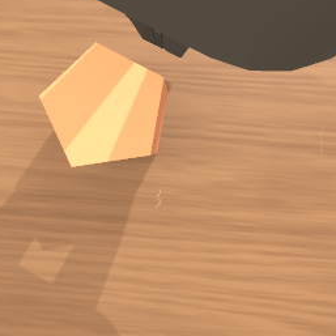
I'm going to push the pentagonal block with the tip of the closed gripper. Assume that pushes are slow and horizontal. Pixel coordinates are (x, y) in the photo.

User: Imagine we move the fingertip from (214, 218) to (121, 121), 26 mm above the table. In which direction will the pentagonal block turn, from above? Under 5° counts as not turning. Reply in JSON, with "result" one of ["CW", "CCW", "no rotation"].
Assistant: {"result": "no rotation"}
